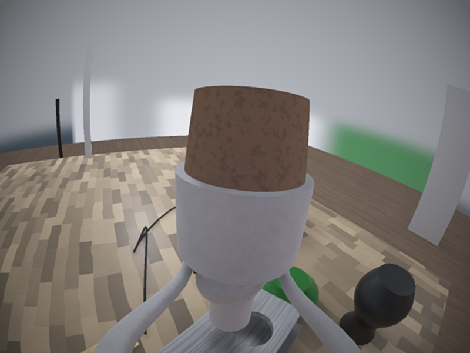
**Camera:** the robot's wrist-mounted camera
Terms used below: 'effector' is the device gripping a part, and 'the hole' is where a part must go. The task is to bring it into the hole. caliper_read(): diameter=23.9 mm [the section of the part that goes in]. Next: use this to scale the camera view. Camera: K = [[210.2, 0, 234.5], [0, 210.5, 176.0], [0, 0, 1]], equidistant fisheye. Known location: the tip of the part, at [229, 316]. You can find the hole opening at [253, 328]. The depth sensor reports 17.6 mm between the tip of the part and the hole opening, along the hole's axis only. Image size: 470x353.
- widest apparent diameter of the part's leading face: 39 px
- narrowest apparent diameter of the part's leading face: 29 px
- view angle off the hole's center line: 29.5 degrees
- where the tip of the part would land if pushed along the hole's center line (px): [226, 328]

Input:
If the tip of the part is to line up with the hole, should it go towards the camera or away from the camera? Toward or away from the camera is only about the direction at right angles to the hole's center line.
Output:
away

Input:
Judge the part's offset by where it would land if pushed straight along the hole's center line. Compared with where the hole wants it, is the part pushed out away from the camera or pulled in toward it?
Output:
Pulled in

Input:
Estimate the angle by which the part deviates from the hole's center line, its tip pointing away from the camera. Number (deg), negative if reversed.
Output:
-4.3

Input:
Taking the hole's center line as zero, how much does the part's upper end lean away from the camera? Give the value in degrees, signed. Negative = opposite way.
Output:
4.3

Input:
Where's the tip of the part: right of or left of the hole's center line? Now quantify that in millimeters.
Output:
16.3 mm left

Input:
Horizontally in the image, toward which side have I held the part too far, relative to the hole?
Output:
The left.

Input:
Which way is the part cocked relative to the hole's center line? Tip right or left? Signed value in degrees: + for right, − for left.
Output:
2.8

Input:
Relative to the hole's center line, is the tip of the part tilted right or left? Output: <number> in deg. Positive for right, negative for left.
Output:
2.8
